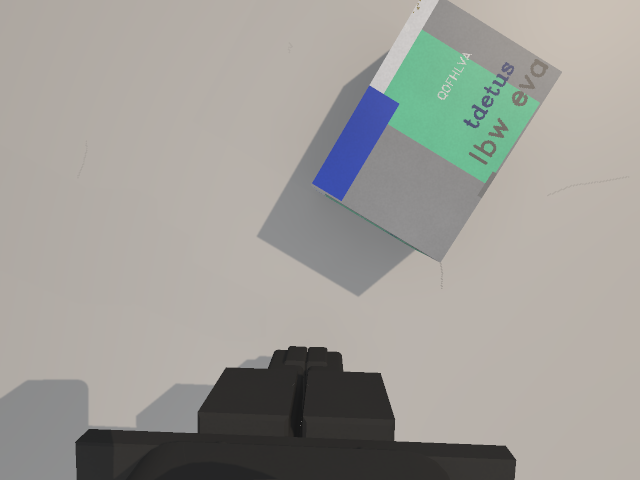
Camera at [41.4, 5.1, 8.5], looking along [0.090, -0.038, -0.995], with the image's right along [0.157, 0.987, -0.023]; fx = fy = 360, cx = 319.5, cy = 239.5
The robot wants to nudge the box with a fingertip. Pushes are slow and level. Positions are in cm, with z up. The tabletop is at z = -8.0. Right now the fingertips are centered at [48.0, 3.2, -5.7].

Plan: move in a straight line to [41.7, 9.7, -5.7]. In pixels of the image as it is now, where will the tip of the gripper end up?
[447, 195]

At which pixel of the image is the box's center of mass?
[420, 139]

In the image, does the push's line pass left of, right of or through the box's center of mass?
Right of it

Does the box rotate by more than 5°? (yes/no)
yes

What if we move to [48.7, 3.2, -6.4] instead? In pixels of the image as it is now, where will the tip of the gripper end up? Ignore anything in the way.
[310, 380]

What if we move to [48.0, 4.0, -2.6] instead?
[327, 414]

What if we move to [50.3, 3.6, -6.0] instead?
[327, 419]
